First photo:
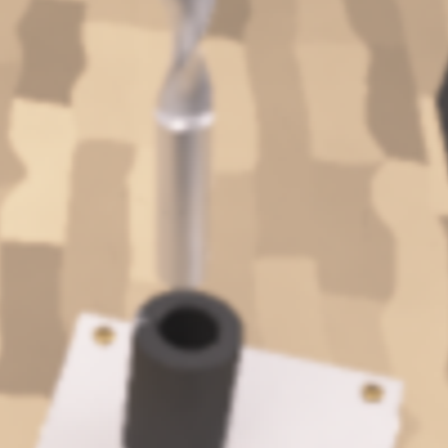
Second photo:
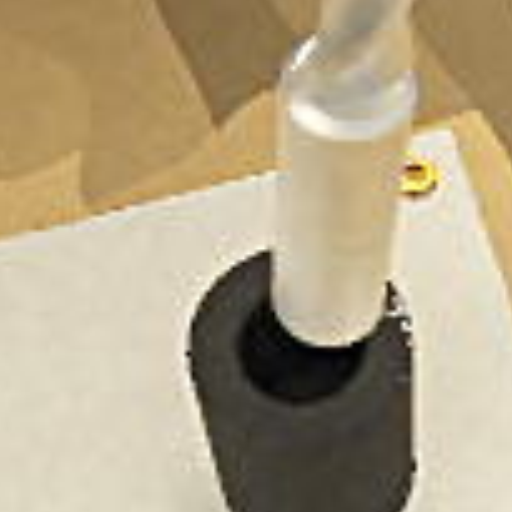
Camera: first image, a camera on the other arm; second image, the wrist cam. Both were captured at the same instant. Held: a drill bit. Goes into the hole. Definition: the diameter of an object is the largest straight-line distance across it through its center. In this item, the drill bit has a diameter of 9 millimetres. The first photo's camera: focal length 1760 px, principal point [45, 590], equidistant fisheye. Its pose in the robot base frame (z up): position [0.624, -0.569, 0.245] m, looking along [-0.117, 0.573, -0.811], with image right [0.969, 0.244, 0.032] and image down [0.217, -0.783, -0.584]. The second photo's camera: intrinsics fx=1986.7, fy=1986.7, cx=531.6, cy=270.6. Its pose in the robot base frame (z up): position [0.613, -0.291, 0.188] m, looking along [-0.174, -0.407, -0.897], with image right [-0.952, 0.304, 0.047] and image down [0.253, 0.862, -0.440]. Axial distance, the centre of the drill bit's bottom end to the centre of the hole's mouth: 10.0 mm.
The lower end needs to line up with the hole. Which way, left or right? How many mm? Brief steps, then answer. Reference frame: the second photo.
Lower end at [328, 299], hole at [300, 342]
Gap along the axis ≈ 10.0 mm
Pushed straight in, it lands at [333, 350]
Its miss has a component of 31.8 px right
Scale that way ≈ 11.91 px/mm
Offset = 31.8 / 11.91 = 2.7 mm
Final answer: left, 2.7 mm
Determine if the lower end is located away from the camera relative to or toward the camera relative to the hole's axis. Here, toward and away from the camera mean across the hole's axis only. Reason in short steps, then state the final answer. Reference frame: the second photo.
The second photo: lower end at [328, 299], hole at [300, 342]
The first photo: lower end at [181, 275], hole at [189, 326]
Let g be the gap along the axis, d the offset away from the second photo's camera, and s the offset to the right in the second photo
s ≈ 2.7 mm
In the second photo it looks 3.1 mm out along the axis: 0.41 g + 0.91 d - 0.02 s = 3.1
In the first photo it looks 8.3 mm out along the axis: 0.7 g - 0.69 d + 0.17 s = 8.3
Solving: g = 10.1 mm, d = -1.1 mm
Final answer: toward
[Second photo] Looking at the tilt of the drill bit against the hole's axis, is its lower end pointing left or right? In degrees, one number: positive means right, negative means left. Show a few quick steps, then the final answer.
Lower end at [328, 299]
30 mm back along its center line: [346, 107]
If it were straight, that would be at [307, 106]
The difference has a component of 38.4 px right
At about 15.11 px/mm, that's 38.4 / 15.11 = 2.5 mm
Its tail end leans asin(2.5 / 30) = 5° that way, so its lower end points left
Final answer: -5
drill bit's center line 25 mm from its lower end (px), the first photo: [183, 155]
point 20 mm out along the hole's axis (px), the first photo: [200, 240]
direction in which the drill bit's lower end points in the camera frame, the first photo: [0.04, 0.62, 0.79]
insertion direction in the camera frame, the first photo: [-0.03, 0.58, 0.81]
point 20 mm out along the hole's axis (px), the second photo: [285, 234]
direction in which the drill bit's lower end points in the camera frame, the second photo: [-0.13, 0.44, 0.89]
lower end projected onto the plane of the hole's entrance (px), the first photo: [176, 317]
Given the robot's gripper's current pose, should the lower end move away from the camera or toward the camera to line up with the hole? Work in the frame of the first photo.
toward
